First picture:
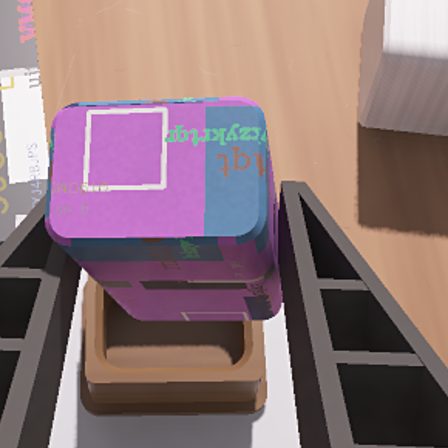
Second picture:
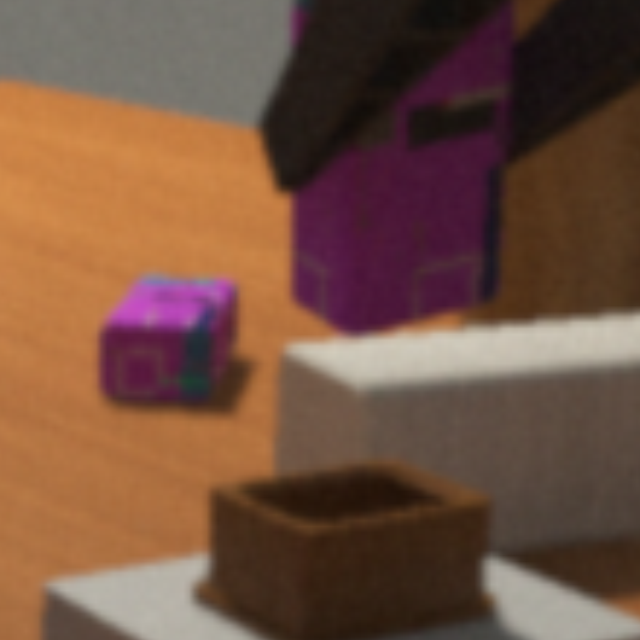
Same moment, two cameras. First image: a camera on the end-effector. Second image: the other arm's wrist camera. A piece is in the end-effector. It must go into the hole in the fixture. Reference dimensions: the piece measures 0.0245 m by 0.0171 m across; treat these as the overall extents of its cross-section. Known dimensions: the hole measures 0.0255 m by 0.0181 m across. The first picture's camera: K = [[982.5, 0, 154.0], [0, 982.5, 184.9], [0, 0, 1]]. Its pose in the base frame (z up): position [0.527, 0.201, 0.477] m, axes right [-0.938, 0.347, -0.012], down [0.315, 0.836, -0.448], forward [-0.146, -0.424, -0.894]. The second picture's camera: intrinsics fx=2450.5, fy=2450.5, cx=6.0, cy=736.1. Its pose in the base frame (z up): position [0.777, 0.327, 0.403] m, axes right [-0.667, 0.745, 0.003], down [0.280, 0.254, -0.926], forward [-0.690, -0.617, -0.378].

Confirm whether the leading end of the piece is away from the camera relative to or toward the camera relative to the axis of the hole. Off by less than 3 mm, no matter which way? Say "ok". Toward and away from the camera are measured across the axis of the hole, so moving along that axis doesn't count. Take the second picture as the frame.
ok
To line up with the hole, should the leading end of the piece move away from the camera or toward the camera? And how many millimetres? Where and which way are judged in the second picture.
Toward, 1.9 mm
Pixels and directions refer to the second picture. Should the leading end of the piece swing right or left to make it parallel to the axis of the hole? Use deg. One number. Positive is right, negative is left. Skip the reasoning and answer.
-1.7
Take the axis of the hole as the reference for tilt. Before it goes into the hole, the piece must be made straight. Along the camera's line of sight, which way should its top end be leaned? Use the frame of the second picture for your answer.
Away from the camera
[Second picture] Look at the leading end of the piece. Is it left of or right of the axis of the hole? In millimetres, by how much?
Right, 4.3 mm
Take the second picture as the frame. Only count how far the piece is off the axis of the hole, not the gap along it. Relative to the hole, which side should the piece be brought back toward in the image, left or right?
Left
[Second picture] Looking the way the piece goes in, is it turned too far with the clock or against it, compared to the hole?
With it
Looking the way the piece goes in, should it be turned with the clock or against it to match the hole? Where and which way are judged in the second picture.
Against it
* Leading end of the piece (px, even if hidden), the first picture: (203, 267)
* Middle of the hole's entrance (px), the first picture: (173, 316)
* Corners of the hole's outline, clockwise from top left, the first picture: (103, 270), (241, 268), (246, 364), (101, 366)
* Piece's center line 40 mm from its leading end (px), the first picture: (165, 191)
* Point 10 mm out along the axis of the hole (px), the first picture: (173, 297)
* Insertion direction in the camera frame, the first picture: [0.01, 0.45, 0.89]
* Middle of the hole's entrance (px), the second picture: (350, 492)
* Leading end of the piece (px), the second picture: (394, 299)
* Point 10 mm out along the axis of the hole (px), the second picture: (354, 421)
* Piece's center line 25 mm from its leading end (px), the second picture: (399, 117)
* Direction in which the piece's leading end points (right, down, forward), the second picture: [0.06, 0.83, 0.56]
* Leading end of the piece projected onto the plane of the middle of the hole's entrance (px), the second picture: (382, 490)
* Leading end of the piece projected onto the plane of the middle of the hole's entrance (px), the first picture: (198, 321)
